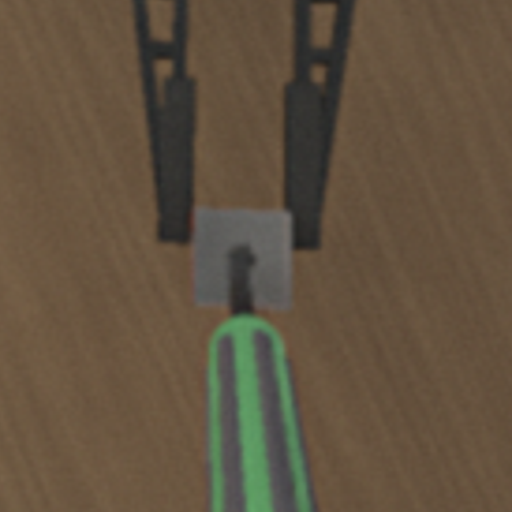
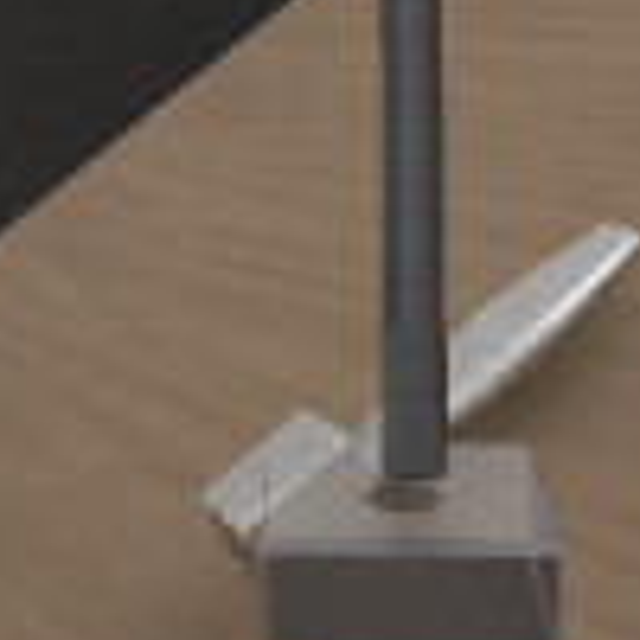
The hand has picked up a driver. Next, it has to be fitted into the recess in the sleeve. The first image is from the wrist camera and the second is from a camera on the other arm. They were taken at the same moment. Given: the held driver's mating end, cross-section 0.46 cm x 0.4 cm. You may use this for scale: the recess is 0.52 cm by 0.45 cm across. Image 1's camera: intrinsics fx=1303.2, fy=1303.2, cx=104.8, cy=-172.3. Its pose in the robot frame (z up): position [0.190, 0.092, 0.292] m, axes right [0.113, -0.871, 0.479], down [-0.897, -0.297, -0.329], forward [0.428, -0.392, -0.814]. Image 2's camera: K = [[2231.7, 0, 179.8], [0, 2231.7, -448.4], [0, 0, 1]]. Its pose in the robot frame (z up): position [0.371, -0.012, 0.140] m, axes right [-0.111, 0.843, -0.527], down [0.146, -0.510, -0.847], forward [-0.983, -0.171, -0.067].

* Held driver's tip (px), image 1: [237, 263]
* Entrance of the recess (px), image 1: [242, 258]
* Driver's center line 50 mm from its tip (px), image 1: [247, 360]
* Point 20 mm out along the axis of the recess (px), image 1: [247, 260]
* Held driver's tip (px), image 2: [414, 477]
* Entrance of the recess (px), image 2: [402, 496]
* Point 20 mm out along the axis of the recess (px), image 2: [399, 206]
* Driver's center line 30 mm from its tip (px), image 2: [410, 36]
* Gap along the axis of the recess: 0.9 mm
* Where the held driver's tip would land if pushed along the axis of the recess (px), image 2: [415, 490]
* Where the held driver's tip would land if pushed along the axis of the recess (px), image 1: [237, 263]
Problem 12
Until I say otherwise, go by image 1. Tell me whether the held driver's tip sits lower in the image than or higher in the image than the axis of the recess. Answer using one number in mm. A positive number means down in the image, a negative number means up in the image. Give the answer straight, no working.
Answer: 1.0
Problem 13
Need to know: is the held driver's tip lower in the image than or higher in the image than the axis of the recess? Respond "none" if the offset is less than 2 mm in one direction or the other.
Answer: none
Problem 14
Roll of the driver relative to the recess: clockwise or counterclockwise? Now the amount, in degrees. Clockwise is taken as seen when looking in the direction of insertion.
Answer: Can't tell exactly from this view: somewhere between 17° clockwise and 19° counterclockwise. A closer look or another angle would help.
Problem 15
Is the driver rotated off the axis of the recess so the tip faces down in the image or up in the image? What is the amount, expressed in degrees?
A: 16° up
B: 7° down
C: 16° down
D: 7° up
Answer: A
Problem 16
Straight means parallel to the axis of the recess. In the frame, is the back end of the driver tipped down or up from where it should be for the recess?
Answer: down
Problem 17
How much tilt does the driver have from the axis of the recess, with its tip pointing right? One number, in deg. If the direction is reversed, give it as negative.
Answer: 1
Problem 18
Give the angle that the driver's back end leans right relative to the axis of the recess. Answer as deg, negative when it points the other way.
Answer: -1
